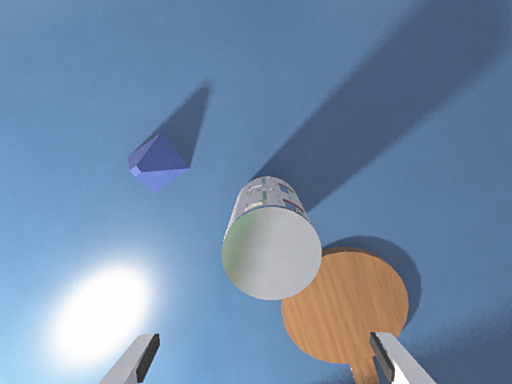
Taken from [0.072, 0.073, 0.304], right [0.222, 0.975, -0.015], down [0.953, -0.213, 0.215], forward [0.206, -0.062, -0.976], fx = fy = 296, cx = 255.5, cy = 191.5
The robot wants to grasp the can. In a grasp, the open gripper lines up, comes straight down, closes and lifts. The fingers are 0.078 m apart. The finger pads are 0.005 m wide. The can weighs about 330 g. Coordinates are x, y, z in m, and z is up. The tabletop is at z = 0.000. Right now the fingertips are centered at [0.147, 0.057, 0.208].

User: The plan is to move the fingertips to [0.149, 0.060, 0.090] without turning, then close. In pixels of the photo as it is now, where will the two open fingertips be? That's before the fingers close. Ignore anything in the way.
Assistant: [216, 232] and [318, 230]

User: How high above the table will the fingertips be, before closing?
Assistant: 0.090 m

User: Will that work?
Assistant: Yes

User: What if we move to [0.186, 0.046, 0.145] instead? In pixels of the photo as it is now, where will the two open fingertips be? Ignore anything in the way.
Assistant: [195, 323] and [323, 322]

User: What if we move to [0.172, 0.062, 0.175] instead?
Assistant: [206, 334] and [363, 332]

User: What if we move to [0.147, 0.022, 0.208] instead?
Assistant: [71, 355] and [275, 354]
